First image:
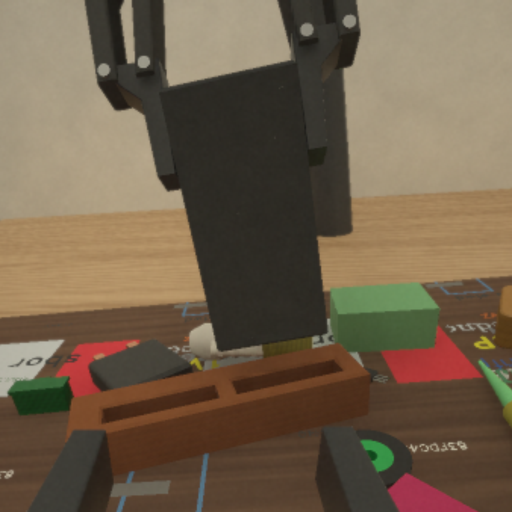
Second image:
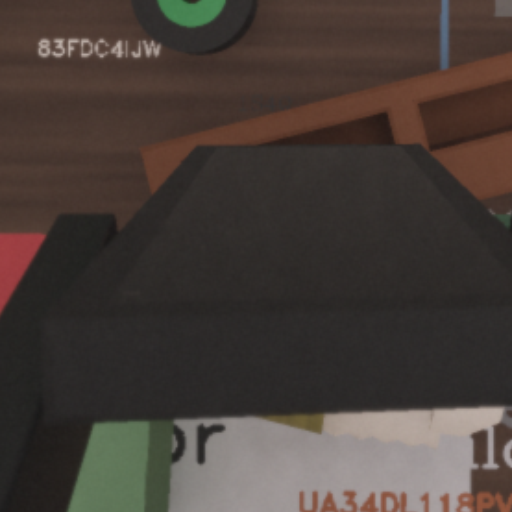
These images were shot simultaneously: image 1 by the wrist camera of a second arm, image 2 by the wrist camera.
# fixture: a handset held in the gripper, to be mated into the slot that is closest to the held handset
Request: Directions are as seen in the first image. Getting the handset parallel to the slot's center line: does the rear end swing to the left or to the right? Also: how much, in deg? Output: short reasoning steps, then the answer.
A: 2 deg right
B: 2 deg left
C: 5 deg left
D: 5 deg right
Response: Leading end at (272, 340)
50 mm back along its center line: (252, 226)
If it were straight, that would be at (264, 227)
The difference has a component of 11.9 px to the left
At about 2.52 px/mm, that's 11.9 / 2.52 = 4.7 mm
Its rear end leans asin(4.7 / 50) = 5° that way, so its leading end points to the right
Final answer: D
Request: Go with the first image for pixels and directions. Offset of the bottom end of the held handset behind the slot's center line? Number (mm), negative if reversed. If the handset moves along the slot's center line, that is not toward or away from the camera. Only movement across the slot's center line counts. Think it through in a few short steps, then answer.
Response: Leading end at (272, 340), slot at (287, 374)
Gap along the axis ≈ 18.8 mm
Pushed straight in, it lands at (274, 376)
Its miss has a component of 1.1 px toward the viewer
Scale that way ≈ 1.12 px/mm
Offset = 1.1 / 1.12 = 1.0 mm
Final answer: -1.0
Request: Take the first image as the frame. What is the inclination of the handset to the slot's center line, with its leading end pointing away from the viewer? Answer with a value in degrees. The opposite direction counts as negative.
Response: -6
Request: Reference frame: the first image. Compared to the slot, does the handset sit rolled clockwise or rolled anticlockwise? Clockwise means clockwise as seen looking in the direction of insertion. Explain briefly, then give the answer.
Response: Across its leading end, its midline runs from (221, 348) to (323, 332)
Matched to the slot, that would run from (222, 353) to (320, 328)
So it's rolled about 14° clockwise
Final answer: Clockwise
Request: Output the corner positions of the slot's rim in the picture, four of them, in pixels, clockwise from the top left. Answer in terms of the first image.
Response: (231, 379), (333, 357), (344, 369), (237, 392)
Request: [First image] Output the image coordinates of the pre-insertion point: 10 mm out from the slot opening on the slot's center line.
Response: (286, 355)
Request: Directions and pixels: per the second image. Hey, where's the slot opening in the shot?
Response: (291, 161)
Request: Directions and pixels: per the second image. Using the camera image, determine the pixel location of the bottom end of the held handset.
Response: (309, 164)
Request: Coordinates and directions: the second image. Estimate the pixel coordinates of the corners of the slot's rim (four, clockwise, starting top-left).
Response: (183, 163), (387, 111), (399, 160), (195, 212)
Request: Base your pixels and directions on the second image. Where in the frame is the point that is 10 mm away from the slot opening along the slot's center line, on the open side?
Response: (287, 165)
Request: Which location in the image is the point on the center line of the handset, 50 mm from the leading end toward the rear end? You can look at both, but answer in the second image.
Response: (313, 221)
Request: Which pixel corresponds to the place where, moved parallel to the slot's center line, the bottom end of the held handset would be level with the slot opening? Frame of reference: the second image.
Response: (316, 158)
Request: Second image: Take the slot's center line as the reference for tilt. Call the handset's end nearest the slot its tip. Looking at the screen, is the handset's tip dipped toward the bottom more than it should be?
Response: No
